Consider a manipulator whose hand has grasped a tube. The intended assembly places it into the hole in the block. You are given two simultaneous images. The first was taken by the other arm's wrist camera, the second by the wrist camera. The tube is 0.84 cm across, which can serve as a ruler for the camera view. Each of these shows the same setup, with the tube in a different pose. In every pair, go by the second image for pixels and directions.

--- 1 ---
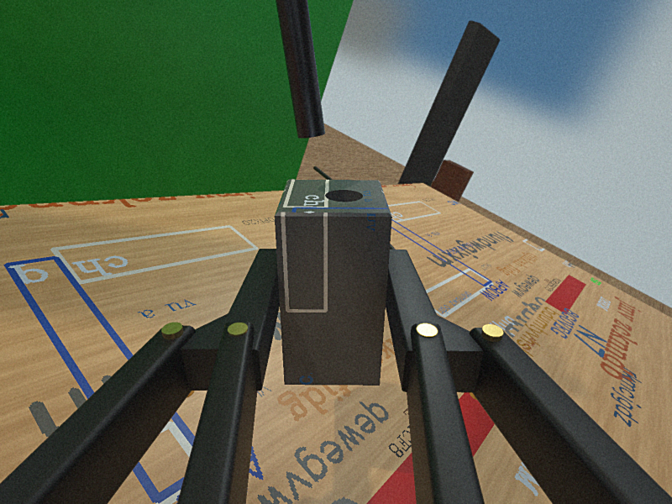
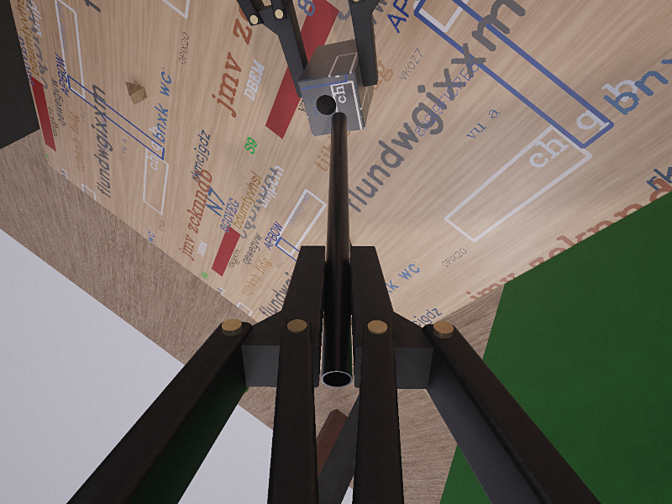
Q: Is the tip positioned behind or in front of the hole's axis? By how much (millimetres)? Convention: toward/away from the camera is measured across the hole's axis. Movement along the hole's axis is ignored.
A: In front, 3.8 mm

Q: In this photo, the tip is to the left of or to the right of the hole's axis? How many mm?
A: Right, 9.5 mm

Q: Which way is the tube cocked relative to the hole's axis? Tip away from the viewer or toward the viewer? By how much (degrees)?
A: Away, 3°

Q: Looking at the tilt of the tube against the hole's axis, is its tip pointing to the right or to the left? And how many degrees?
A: Left, 7°

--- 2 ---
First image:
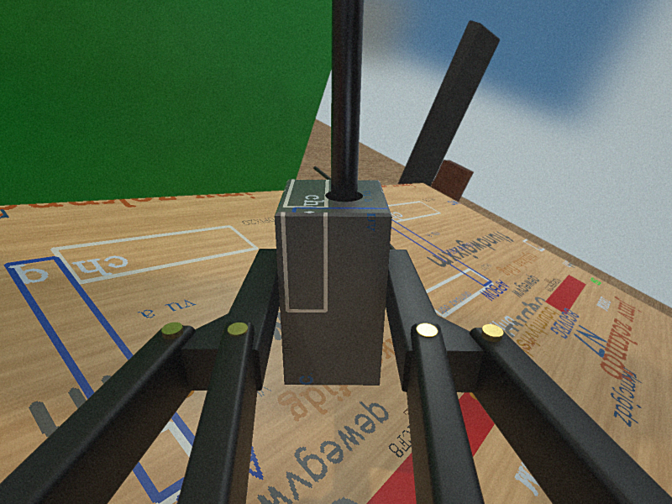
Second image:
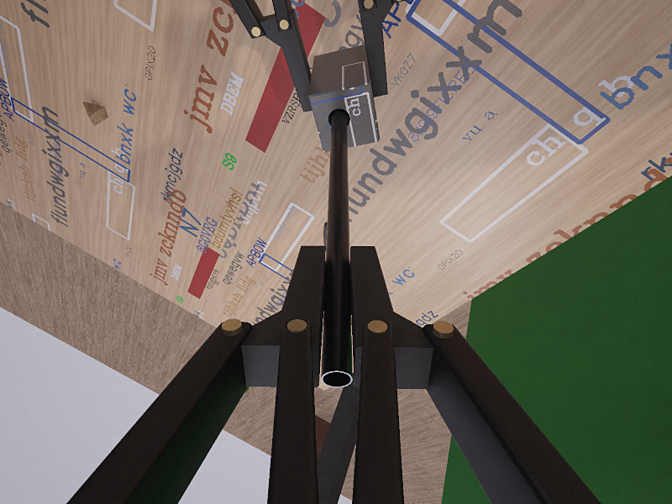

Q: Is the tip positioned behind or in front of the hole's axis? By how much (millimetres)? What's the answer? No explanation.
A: 0.0 mm

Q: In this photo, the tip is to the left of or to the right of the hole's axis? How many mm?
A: 0.0 mm

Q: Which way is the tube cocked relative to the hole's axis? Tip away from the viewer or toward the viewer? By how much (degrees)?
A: 0°

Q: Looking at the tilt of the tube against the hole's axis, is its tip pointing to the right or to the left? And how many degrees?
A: 0°

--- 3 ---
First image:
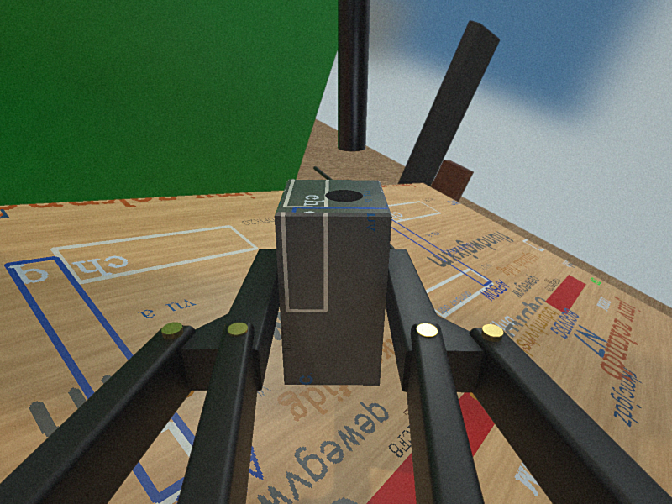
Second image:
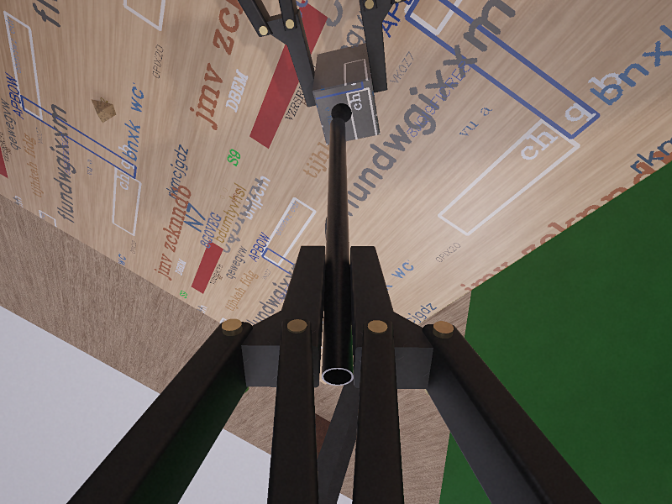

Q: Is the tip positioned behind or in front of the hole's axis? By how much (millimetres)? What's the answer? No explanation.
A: 0.0 mm

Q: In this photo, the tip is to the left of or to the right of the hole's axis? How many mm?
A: Left, 2.1 mm

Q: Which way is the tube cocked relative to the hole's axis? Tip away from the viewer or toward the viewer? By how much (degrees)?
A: Away, 2°

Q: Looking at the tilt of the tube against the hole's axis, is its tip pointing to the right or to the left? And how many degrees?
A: 0°

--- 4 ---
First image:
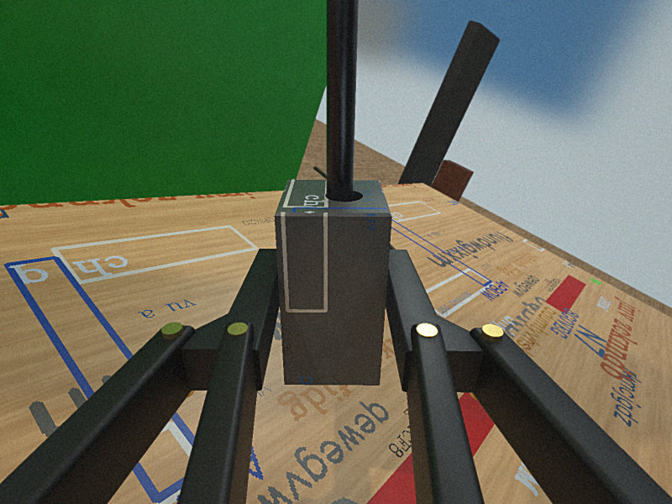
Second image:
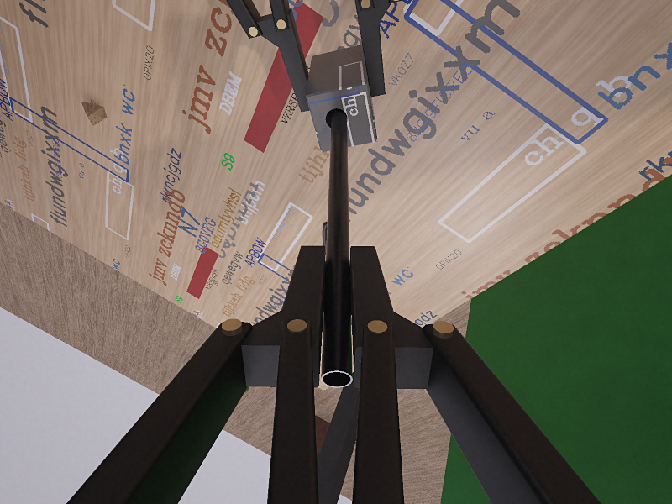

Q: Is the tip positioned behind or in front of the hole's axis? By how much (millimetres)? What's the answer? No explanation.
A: 0.0 mm

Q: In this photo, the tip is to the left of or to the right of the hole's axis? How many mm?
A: Right, 1.4 mm

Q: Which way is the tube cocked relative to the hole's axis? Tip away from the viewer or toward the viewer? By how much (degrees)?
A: 0°

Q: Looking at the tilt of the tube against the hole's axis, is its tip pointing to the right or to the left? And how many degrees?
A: 0°

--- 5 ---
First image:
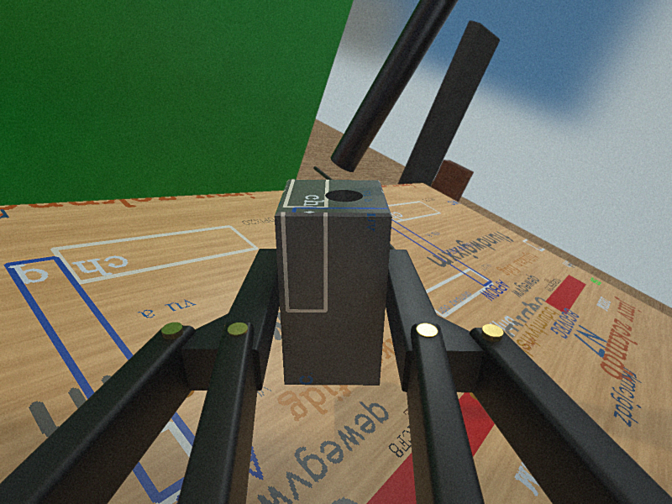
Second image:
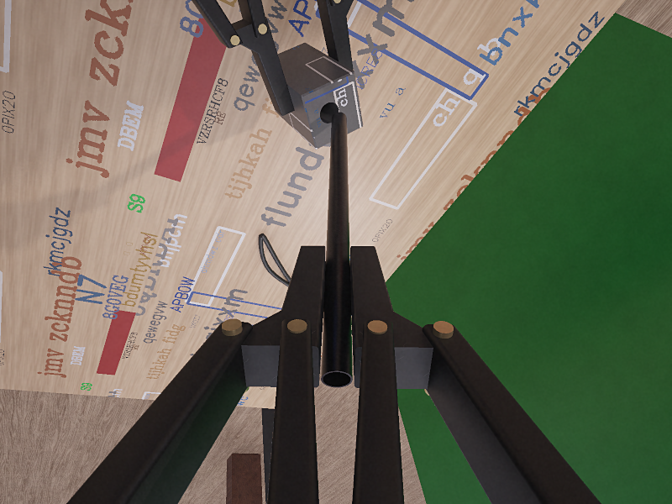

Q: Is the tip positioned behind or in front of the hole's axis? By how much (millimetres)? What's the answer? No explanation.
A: Behind, 0.6 mm

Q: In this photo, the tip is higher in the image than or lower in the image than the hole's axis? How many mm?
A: Higher, 0.5 mm

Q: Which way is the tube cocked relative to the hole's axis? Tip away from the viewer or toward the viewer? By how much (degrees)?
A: Away, 22°

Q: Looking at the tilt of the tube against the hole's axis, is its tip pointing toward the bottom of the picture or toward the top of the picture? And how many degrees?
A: Up, 20°
